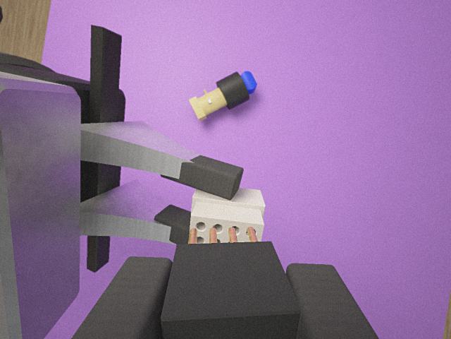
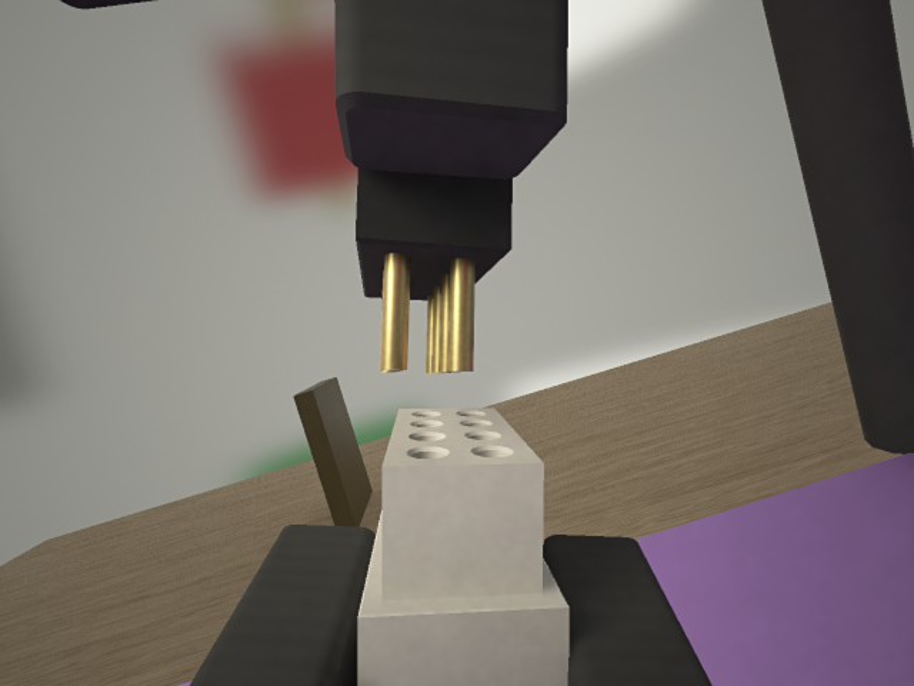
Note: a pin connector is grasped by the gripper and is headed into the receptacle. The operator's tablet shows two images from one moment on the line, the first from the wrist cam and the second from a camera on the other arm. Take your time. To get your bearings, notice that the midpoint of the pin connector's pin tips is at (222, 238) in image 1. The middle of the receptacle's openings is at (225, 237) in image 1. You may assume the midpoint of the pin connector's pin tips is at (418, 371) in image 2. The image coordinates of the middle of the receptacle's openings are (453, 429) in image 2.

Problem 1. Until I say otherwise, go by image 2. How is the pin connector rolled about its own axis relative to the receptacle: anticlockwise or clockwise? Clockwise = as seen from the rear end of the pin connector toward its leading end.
Anticlockwise
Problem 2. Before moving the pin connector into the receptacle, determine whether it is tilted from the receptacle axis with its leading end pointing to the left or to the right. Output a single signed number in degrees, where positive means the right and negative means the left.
-1
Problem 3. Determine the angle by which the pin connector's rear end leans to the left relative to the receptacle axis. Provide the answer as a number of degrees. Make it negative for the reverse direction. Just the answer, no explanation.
-1
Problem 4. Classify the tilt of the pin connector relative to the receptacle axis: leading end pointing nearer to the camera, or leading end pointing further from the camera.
Nearer
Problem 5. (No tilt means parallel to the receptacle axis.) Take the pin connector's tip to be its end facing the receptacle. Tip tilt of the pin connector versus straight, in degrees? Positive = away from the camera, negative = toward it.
-7°
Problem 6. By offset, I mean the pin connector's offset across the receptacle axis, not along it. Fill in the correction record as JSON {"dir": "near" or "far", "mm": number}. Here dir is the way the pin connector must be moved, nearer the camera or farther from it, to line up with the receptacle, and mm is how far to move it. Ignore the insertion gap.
{"dir": "far", "mm": 1.1}
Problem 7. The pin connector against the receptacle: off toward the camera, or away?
toward the camera
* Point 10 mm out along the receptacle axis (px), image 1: (223, 260)
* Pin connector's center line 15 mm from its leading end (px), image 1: (226, 284)
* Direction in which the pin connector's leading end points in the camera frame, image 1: [-0.07, -0.32, 0.94]
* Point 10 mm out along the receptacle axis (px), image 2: (453, 325)
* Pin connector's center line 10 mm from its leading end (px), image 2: (421, 266)
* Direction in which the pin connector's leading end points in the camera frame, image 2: [-0.02, 1.00, -0.08]
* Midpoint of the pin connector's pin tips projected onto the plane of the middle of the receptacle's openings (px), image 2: (418, 432)
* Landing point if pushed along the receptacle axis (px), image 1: (223, 227)
